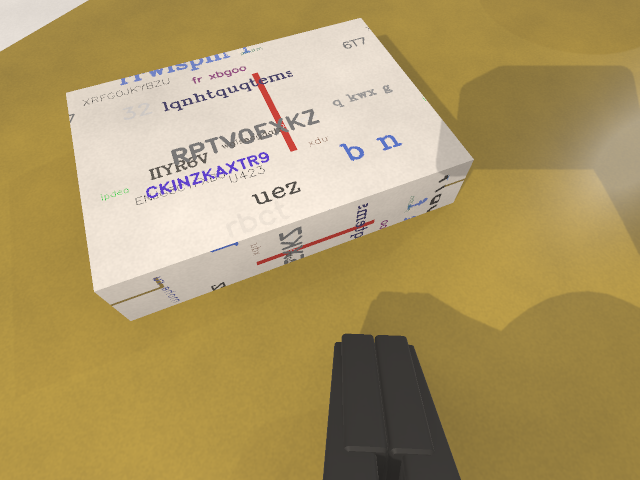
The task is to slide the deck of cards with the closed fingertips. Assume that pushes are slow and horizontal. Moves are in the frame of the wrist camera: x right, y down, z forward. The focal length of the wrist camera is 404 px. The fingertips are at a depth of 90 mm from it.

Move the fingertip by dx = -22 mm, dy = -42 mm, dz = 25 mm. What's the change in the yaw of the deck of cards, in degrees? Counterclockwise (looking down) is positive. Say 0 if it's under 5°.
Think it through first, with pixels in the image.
The push goes from (371, 367) to (283, 191).
In the image, it goes mostly up.
The center of mass is at (261, 148).
The push's line passes through the center of mass.
Pushing up, through the center of mass, slides it with almost no turn.
Answer: 0
